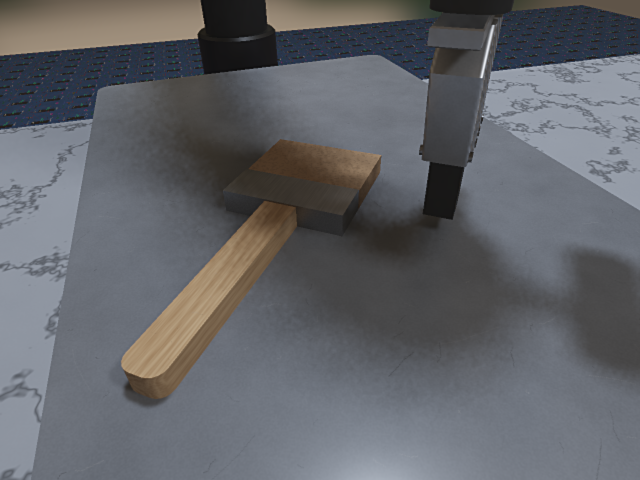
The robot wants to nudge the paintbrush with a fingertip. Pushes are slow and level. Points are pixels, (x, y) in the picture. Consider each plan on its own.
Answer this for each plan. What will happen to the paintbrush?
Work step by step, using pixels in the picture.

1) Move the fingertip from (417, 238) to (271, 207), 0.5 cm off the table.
Center of mass: (285, 208)
The line of the push goes through the center of mass.
That leaves almost no lever to turn it.
Answer: It slides along with almost no turn.

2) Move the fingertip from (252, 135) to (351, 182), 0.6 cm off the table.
Center of mass: (285, 208)
Looking along the push, its line passes 4.5 cm left of the center of mass.
Pushing on the left turns it clockwise.
Answer: It slides, and turns clockwise by about 30° (seen from above).

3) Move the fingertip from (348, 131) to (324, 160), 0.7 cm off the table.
Center of mass: (285, 208)
Looking along the push, its line passes 0.1 cm left of the center of mass.
That leaves almost no lever to turn it.
Answer: It slides along with almost no turn.

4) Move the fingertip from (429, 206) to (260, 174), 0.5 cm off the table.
Center of mass: (285, 208)
Looking along the push, its line passes 3.0 cm right of the center of mass.
Pushing on the right turns it counterclockwise.
Answer: It slides, and turns counterclockwise by about 35° (seen from above).

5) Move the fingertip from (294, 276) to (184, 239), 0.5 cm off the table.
Center of mass: (285, 208)
Looking along the push, its line passes 4.4 cm left of the center of mass.
Pushing on the left turns it clockwise.
Answer: It slides, and turns clockwise by about 35° (seen from above).

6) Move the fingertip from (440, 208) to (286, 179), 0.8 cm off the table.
Center of mass: (285, 208)
Looking along the push, its line passes 2.5 cm right of the center of mass.
Pushing on the right turns it counterclockwise.
Answer: It slides, and turns counterclockwise by about 25° (seen from above).

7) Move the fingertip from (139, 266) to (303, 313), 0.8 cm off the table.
Center of mass: (285, 208)
Looking along the push, its line passes 6.8 cm right of the center of mass.
Pushing on the right turns it counterclockwise.
Answer: It slides, and turns counterclockwise by about 30° (seen from above).

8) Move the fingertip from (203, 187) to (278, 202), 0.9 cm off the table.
Center of mass: (285, 208)
The line of the push goes through the center of mass.
That leaves almost no lever to turn it.
Answer: It slides along with almost no turn.
